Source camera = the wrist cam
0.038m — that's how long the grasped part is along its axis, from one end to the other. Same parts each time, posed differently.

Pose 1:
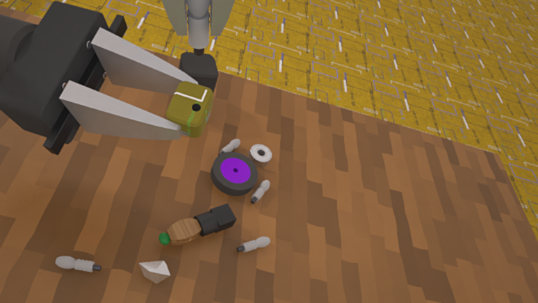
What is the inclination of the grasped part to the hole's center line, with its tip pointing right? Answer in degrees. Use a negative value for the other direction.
-1
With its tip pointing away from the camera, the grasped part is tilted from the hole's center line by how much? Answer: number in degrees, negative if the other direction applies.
-3
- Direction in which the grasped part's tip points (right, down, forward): [-0.03, 0.33, 0.94]

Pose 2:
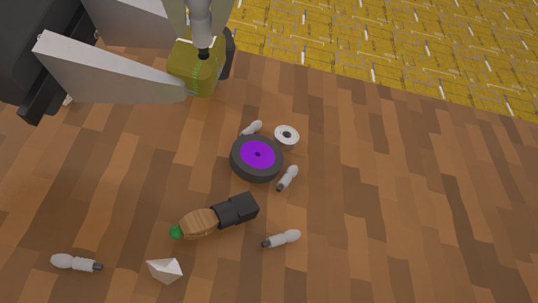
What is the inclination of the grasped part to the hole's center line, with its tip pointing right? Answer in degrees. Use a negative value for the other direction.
0
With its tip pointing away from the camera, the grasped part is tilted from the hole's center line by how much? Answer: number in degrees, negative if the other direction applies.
0
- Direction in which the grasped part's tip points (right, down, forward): [0.05, 0.29, 0.95]

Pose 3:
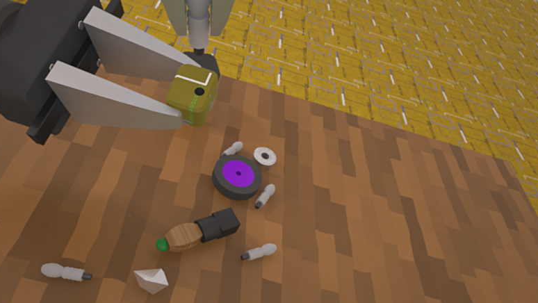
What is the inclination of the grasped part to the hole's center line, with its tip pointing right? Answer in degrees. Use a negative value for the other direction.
0
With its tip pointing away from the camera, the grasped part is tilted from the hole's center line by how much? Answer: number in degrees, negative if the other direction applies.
0
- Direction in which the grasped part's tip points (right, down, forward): [-0.03, 0.33, 0.94]

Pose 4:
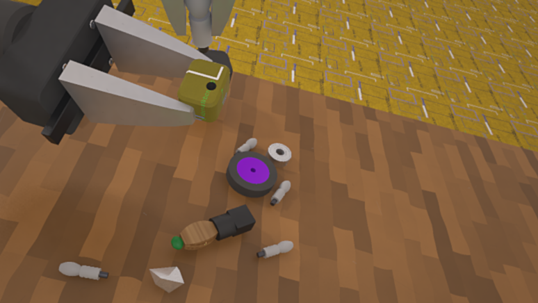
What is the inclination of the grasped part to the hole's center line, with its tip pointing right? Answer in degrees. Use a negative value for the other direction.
2
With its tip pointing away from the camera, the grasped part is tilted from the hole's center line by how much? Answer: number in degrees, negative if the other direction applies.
5
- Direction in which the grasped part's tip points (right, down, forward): [0.05, 0.24, 0.97]

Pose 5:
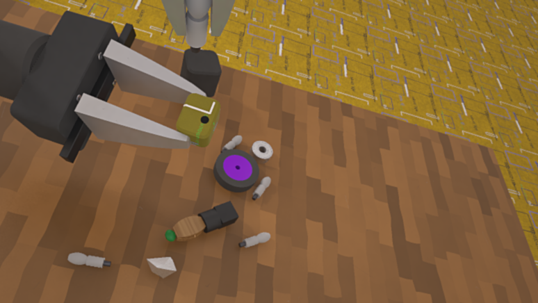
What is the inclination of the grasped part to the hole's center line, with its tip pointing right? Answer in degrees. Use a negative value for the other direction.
-4
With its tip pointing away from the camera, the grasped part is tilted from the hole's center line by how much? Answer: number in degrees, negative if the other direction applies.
0
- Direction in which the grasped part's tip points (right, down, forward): [-0.10, 0.23, 0.97]

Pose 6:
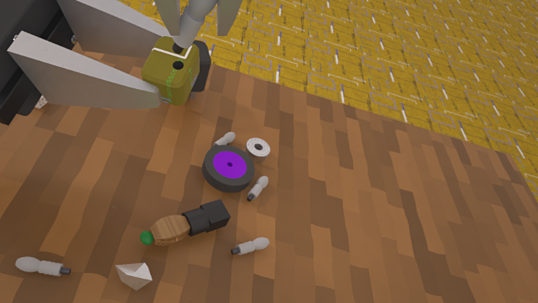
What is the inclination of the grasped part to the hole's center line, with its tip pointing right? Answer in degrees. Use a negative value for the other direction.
-25
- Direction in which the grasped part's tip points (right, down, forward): [-0.45, 0.31, 0.83]

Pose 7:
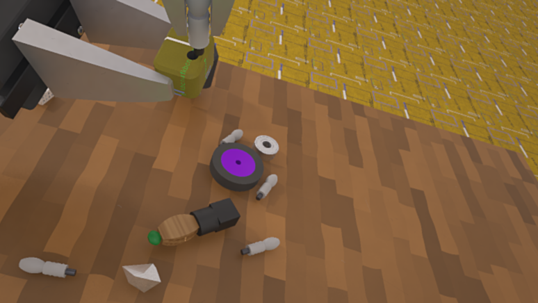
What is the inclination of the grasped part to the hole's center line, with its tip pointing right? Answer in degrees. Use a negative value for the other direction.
0
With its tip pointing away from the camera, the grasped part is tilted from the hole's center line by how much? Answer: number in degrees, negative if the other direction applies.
0
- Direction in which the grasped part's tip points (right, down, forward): [-0.03, 0.33, 0.94]

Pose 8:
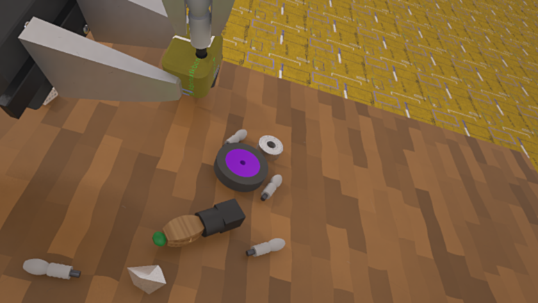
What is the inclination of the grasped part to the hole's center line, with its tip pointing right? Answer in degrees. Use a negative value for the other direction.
2
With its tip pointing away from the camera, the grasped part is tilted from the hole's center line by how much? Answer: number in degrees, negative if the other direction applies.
0
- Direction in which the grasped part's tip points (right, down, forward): [0.01, 0.33, 0.94]
